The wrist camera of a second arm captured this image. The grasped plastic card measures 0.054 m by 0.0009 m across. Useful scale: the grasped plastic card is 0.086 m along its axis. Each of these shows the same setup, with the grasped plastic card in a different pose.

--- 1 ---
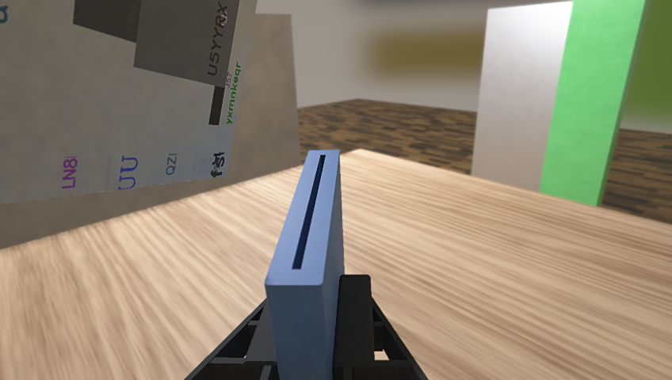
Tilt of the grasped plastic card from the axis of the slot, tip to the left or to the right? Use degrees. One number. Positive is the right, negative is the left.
-19

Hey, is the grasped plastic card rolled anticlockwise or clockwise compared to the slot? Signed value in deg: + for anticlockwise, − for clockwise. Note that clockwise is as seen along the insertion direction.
-19

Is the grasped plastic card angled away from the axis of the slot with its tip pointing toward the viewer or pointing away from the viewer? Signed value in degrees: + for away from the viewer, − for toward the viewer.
-9

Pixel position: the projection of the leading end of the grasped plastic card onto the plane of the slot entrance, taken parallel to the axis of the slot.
(153, 224)

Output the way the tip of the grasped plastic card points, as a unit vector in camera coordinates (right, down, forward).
[-0.23, 0.95, 0.20]

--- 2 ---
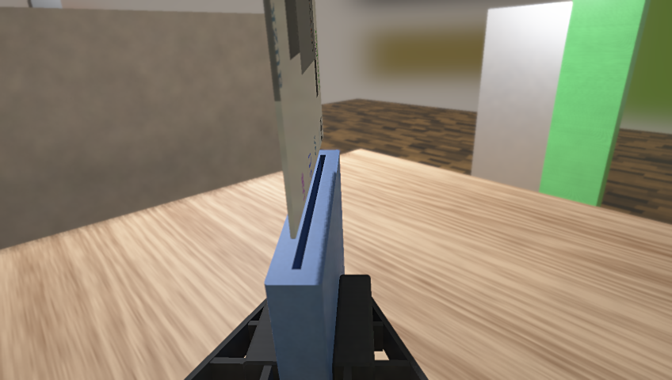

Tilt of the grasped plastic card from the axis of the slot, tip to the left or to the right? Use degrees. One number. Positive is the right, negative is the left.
0

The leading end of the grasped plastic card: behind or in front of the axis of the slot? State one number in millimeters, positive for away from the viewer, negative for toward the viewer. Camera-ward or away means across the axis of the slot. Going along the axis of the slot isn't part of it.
0.0

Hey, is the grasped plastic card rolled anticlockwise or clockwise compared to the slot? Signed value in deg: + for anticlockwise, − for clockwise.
0

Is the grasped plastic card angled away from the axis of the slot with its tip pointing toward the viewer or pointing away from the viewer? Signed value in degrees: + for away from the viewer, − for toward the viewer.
0

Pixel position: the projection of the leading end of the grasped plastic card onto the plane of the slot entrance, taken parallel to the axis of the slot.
(313, 196)

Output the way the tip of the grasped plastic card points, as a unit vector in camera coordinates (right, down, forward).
[0.04, 0.90, 0.44]

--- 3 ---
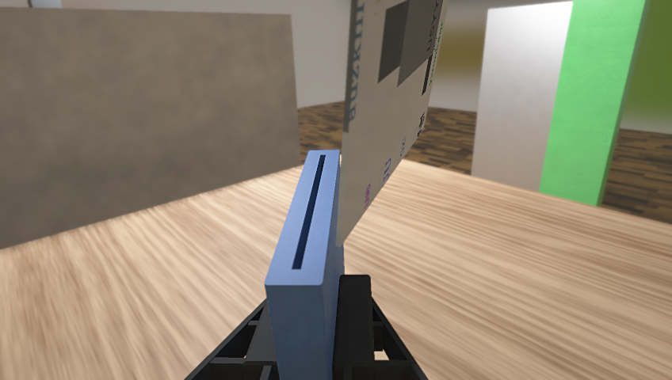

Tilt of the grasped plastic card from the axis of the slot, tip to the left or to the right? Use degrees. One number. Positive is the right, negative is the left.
-5

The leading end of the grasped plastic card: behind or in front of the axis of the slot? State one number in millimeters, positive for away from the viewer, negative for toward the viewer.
1.0

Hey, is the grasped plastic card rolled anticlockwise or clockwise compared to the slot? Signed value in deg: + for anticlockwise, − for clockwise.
-23

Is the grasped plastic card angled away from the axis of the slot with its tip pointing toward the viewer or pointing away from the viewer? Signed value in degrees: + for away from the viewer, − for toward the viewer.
10

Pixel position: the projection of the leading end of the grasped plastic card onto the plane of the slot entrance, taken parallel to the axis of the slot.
(389, 191)

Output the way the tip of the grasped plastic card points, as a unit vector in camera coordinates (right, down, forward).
[-0.05, 0.81, 0.58]

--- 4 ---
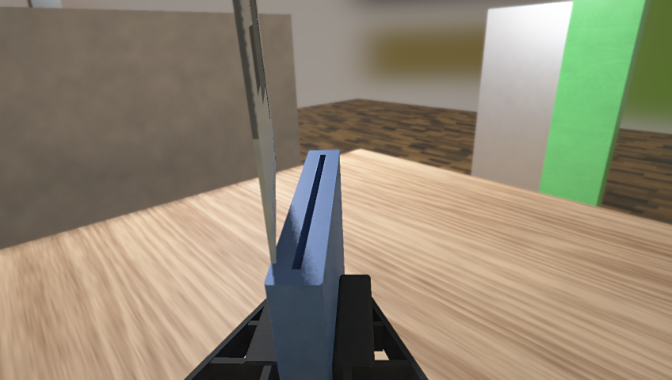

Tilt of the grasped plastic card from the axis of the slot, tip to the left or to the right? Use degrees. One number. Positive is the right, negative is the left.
0

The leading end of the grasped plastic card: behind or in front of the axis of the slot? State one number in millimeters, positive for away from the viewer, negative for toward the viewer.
2.2

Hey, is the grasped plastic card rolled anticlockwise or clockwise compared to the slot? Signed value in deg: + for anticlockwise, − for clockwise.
11

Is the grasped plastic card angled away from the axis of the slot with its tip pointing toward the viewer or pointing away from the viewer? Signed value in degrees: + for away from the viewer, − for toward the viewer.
0

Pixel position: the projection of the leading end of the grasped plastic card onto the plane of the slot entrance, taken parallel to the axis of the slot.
(274, 196)

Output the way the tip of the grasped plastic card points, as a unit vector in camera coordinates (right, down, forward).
[0.04, 0.90, 0.44]

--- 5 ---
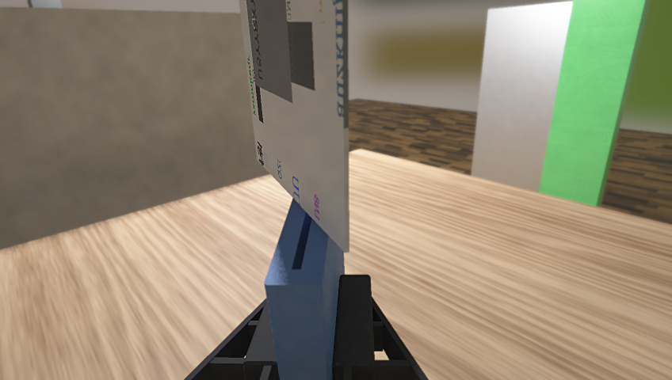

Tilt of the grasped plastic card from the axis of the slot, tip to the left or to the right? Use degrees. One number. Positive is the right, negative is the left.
-2

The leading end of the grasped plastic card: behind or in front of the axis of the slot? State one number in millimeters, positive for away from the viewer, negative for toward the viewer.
0.8

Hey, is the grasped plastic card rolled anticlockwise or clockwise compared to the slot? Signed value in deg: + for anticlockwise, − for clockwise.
30

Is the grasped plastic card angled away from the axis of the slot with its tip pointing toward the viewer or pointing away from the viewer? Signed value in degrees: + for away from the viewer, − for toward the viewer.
-1

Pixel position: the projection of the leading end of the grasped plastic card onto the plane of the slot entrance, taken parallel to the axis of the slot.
(292, 196)

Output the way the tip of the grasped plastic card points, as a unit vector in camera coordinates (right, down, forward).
[0.02, 0.91, 0.42]

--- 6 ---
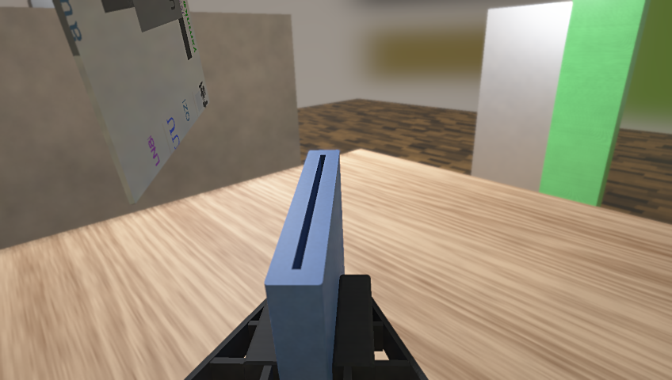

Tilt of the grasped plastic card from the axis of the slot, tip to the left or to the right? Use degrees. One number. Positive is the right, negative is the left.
1

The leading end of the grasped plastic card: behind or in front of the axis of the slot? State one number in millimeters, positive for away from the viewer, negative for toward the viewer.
7.7

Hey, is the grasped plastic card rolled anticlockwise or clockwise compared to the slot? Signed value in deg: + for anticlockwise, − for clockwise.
7

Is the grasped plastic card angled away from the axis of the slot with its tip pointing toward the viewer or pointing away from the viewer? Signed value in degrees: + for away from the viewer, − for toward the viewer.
4

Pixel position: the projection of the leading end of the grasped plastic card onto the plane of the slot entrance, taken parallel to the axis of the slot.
(195, 199)

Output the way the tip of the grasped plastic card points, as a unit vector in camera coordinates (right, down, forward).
[0.05, 0.86, 0.50]

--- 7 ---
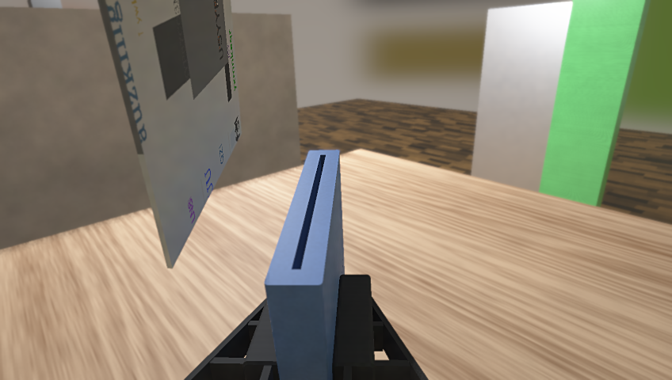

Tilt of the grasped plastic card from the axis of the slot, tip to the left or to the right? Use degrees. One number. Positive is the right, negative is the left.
-4

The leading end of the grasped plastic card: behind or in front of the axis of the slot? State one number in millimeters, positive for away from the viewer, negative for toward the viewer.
5.7

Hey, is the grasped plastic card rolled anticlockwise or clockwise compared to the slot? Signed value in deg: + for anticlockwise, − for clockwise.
2

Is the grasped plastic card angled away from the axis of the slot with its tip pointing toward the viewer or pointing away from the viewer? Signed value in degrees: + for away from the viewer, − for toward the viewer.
9

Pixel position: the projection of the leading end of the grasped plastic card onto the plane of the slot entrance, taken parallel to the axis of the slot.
(217, 199)

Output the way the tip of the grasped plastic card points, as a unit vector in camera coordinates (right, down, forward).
[-0.06, 0.83, 0.56]

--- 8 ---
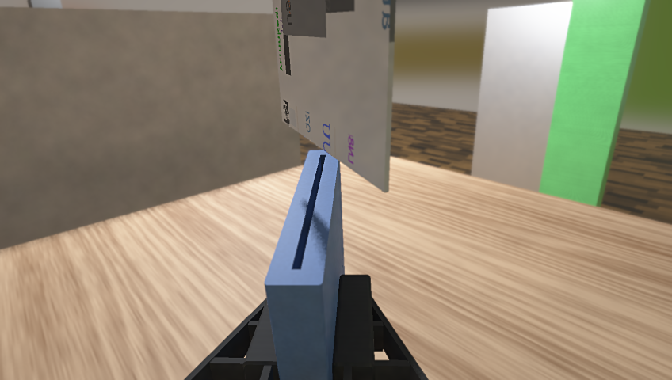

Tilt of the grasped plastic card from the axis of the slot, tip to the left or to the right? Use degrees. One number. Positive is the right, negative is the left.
-1

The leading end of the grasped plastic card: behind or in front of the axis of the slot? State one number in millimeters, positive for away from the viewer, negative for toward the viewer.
-0.4

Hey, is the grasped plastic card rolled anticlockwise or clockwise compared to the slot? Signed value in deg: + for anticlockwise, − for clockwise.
28

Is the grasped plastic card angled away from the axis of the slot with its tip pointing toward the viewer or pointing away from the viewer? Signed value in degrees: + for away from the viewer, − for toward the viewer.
-2

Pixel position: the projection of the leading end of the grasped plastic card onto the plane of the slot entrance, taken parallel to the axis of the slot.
(324, 196)

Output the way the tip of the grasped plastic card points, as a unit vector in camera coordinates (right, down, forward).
[0.02, 0.91, 0.41]
